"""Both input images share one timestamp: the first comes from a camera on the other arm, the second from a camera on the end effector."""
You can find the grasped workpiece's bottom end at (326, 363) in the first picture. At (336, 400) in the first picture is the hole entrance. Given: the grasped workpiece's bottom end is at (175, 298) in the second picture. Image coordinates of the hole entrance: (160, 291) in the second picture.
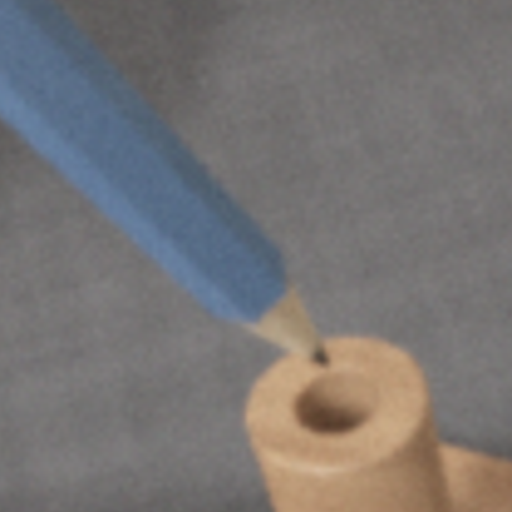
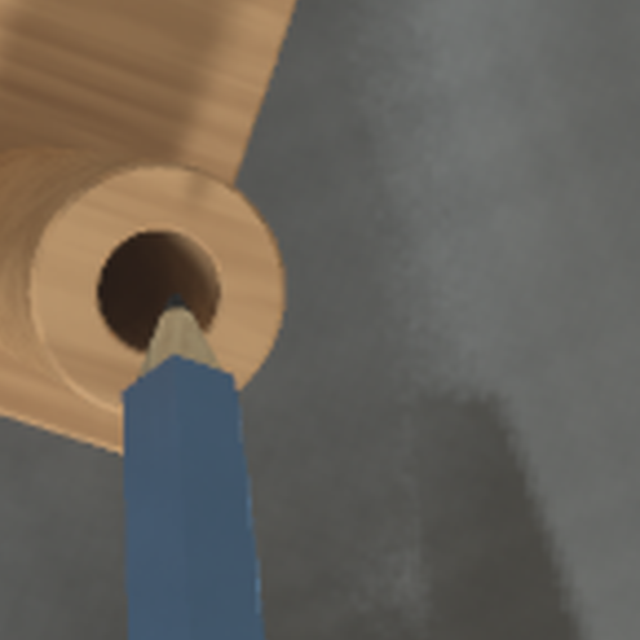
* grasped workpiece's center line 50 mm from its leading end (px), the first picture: (19, 50)
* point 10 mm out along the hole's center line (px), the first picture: (315, 322)
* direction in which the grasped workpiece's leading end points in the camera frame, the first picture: [0.21, 0.37, 0.91]
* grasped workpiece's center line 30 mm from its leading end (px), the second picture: (190, 524)
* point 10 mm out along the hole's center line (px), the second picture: (192, 302)
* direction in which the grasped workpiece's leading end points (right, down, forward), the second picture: [-0.04, -0.43, 0.90]
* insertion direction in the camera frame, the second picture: [-0.21, -0.11, 0.97]
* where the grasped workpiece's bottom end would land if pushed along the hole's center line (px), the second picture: (159, 293)
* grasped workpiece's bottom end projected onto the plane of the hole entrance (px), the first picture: (336, 401)
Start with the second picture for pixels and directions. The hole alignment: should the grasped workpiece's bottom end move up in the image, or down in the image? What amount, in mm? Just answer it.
up, 0.1 mm
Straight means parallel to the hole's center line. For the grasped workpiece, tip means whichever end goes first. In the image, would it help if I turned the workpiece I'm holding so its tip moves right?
No
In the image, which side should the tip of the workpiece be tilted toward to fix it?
Left
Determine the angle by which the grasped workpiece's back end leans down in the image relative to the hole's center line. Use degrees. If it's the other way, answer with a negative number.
19
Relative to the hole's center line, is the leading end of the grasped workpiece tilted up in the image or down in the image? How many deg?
up, 19 degrees
